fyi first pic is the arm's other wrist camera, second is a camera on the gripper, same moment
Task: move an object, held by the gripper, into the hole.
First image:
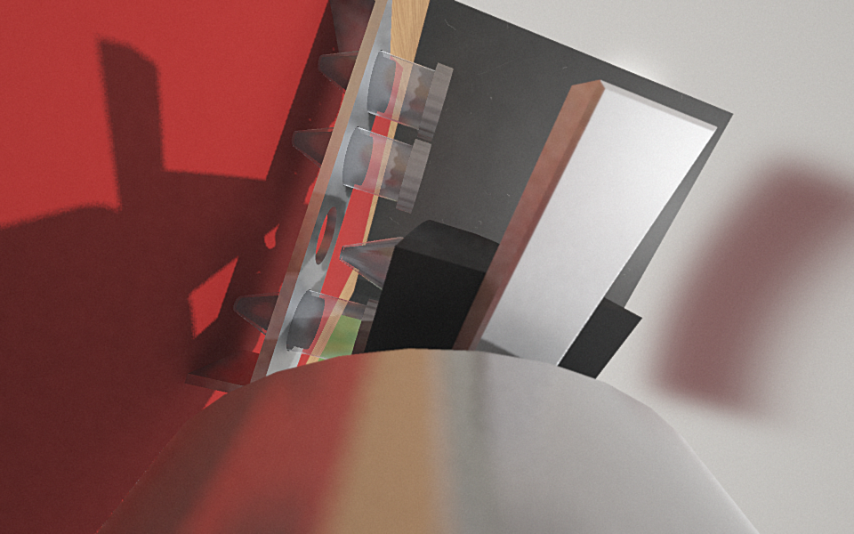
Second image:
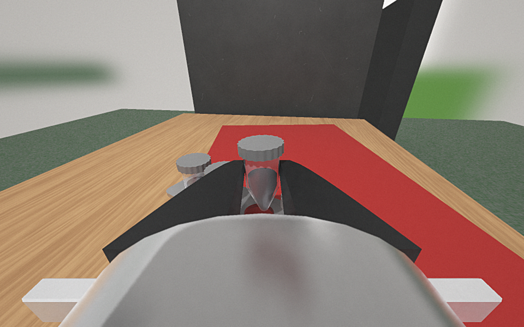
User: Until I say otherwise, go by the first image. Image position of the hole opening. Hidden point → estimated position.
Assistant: x=326, y=235

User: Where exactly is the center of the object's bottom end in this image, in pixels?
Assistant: x=341, y=252

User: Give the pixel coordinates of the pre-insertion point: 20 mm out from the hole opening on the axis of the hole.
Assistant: x=376, y=250

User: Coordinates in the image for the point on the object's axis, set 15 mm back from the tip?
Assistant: x=379, y=261

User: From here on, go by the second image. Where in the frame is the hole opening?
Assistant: x=259, y=213

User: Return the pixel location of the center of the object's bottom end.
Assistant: x=264, y=208

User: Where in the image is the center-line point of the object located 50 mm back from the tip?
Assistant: x=260, y=144

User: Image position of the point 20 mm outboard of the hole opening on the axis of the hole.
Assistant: x=258, y=192

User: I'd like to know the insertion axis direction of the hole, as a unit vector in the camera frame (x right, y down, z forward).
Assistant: [0.00, 0.89, 0.46]

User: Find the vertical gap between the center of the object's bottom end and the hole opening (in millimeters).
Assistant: 7.4 mm

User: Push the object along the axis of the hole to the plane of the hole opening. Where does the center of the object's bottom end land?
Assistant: x=264, y=216

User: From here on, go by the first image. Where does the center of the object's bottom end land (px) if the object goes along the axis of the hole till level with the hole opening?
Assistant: x=322, y=247

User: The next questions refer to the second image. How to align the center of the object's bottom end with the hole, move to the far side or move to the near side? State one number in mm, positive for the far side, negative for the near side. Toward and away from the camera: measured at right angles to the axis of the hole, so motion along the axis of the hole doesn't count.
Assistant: 2.9

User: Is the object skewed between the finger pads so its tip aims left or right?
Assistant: Right

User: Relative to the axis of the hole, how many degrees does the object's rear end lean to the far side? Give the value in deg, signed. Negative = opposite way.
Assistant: 1.1
